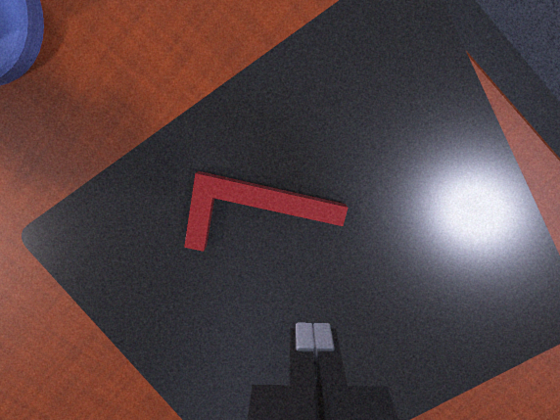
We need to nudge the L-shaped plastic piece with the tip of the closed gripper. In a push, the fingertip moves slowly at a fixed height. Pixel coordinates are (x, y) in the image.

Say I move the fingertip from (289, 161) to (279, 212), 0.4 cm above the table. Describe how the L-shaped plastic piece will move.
It slides, and turns clockwise by about 25° (seen from above).
